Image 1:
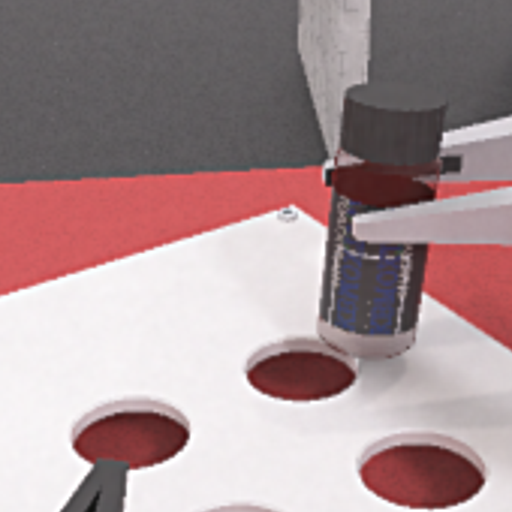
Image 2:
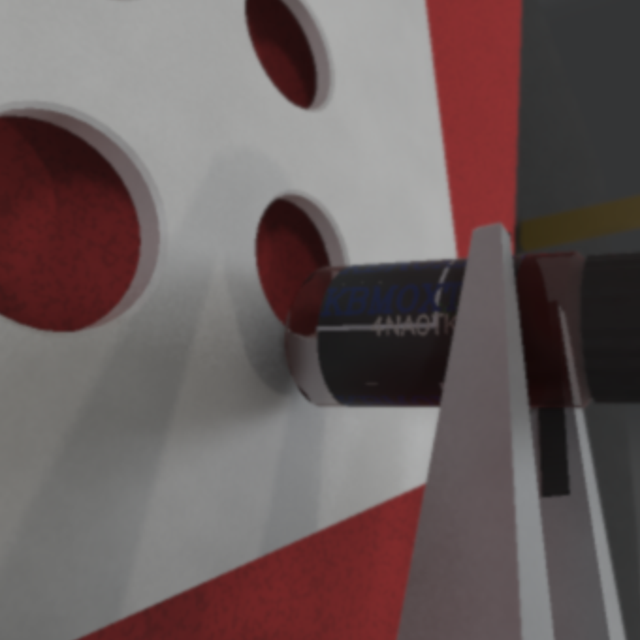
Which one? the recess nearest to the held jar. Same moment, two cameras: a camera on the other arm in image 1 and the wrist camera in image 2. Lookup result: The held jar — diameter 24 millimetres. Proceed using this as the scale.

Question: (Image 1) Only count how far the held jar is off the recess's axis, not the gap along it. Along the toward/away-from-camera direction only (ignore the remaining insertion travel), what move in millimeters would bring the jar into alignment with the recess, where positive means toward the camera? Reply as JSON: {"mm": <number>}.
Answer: {"mm": 4}
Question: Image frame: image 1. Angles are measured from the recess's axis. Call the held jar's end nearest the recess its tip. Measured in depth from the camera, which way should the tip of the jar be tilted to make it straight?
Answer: Away from the camera
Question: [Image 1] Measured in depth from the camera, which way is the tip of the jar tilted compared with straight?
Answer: Toward the camera
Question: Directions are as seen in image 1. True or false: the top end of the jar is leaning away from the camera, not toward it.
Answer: True
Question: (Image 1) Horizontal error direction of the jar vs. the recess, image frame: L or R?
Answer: R
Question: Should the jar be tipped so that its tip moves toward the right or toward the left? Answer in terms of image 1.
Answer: Its tip should move toward the right.
